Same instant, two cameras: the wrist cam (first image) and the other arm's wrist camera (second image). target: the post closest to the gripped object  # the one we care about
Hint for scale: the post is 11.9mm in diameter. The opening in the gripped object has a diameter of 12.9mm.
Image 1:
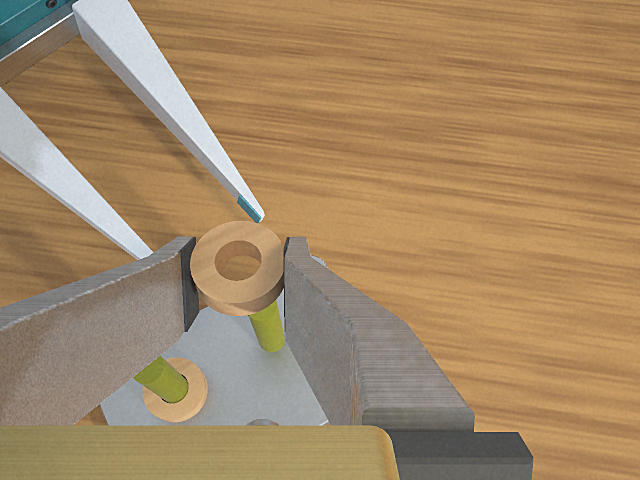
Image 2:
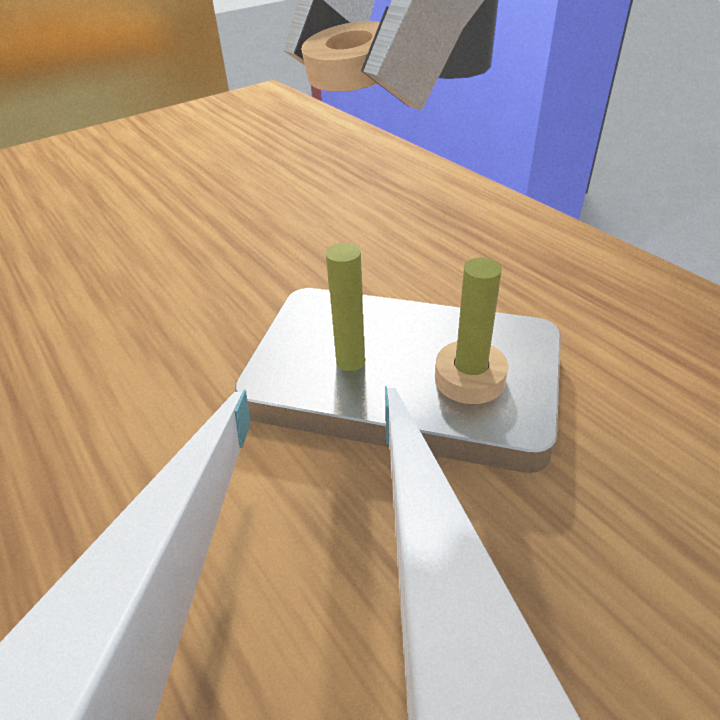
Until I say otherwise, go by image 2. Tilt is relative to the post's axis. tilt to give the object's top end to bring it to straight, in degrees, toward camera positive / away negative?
-5°

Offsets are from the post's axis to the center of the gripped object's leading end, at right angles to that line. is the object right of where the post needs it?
yes

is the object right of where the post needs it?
yes

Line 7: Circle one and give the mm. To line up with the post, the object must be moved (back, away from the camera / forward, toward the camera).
Forward, toward the camera, 5.6 mm

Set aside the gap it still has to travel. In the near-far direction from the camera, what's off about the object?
It's too far from the camera.

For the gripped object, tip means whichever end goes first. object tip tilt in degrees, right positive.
6

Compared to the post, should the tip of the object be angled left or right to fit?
Left.

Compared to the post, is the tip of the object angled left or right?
Right.
